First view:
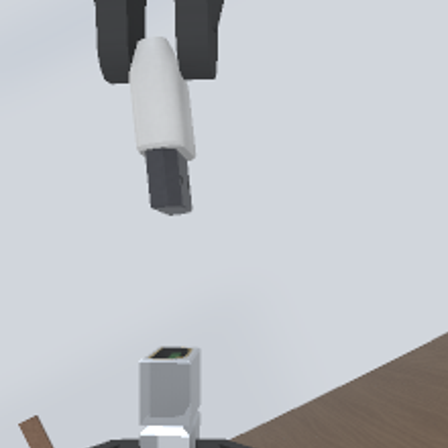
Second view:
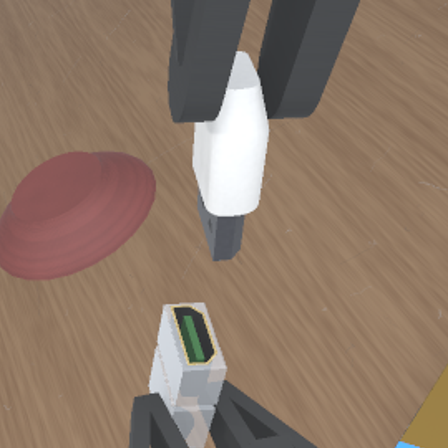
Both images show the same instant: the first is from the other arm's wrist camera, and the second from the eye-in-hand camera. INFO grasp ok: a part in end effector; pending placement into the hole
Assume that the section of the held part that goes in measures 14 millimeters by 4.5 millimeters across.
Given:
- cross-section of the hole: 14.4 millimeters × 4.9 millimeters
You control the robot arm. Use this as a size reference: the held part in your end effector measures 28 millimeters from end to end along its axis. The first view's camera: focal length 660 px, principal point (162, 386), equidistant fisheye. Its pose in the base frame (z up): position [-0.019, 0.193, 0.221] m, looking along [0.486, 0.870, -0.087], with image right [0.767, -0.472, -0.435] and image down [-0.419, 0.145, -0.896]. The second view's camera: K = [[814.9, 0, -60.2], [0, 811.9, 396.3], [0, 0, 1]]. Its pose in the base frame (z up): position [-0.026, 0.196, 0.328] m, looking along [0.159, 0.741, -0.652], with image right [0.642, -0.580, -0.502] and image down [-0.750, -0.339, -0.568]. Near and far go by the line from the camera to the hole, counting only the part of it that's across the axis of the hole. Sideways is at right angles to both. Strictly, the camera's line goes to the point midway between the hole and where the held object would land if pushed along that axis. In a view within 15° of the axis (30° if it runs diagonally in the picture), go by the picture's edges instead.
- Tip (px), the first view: (174, 210)
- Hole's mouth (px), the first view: (172, 352)
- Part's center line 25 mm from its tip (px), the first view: (158, 62)
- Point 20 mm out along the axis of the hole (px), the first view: (173, 227)
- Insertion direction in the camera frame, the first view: [0.00, 0.98, 0.18]
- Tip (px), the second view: (219, 232)
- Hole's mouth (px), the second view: (194, 333)
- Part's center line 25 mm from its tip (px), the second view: (234, 87)
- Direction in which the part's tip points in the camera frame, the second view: [0.17, 0.65, 0.74]
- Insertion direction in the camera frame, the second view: [0.07, 0.65, 0.75]
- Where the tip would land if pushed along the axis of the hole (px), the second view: (195, 333)
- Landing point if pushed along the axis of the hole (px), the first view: (173, 352)

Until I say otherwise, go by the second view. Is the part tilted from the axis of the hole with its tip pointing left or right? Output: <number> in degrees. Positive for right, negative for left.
6

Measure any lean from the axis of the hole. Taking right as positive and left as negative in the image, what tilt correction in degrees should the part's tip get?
-6°

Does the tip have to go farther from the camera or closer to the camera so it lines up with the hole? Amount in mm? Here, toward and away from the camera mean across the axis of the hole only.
0 mm

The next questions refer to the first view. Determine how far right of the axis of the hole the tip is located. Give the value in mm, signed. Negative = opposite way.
0

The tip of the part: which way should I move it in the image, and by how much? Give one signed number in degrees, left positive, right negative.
6°

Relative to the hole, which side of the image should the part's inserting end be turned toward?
Left
